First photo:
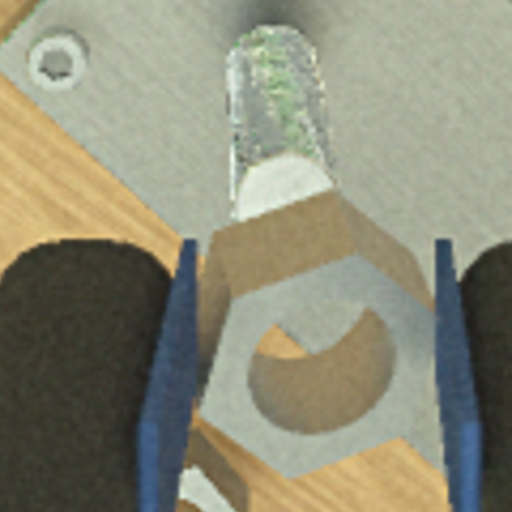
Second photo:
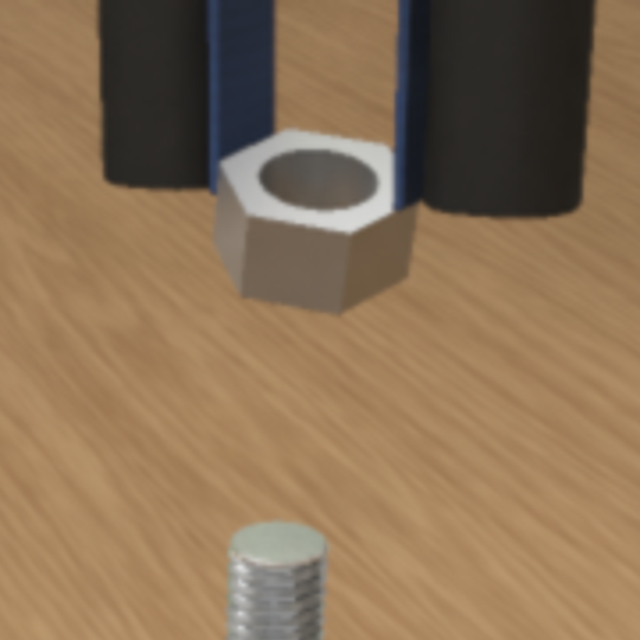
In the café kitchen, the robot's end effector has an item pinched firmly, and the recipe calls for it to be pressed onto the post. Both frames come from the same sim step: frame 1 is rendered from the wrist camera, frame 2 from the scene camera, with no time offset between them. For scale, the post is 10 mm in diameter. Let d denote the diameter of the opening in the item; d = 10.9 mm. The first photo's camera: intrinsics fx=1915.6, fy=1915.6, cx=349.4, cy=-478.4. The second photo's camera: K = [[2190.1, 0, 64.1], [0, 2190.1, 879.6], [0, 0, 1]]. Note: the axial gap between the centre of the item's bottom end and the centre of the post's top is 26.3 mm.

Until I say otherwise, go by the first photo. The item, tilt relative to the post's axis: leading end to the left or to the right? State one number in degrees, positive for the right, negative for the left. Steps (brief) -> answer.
Leading end at (298, 295)
10 mm back along its center line: (327, 381)
If it were straight, that would be at (305, 361)
The difference has a component of 19.6 px to the right
At about 14.21 px/mm, that's 19.6 / 14.21 = 1.4 mm
Its back end leans asin(1.4 / 10) = 8° that way, so its leading end points to the left
Answer: -8
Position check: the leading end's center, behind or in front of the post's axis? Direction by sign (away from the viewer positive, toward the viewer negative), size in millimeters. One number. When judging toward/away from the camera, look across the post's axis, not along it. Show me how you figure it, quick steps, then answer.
The first photo: leading end at (298, 295), post at (286, 205)
The second photo: leading end at (309, 263), post at (278, 541)
Let g be the gap along the axis, d the offset away from the first photo's camera, and s the offset to the right in the first photo
s ≈ 0.2 mm
In the first photo it looks 6.4 mm out along the axis: 0.4 g + 0.92 d = 6.4
In the second photo it looks 25.5 mm out along the axis: 0.9 g - 0.4 d - 0.16 s = 25.5
Solving: g = 26.4 mm, d = -4.5 mm
Answer: -4.5
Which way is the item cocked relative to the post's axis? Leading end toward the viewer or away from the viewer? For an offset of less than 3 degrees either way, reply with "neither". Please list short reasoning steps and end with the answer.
If it were straight, the item would be seen about 26° from end-on
It's seen about 37° from end-on
Its back end leans 37 - 26 = 11° away from the viewer, so its leading end points toward the viewer
Answer: toward
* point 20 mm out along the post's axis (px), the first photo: (297, 312)
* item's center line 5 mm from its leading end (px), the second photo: (314, 214)
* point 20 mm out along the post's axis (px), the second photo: (286, 344)
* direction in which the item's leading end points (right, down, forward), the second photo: [-0.02, 0.68, 0.73]
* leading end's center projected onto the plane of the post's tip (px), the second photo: (297, 524)
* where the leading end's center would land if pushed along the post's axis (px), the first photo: (284, 157)
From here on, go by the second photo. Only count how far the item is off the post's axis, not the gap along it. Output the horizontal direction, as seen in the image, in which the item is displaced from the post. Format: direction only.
right
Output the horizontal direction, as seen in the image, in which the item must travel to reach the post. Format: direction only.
left
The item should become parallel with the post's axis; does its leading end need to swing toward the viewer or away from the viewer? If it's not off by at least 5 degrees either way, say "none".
toward
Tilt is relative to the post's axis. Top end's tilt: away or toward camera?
toward
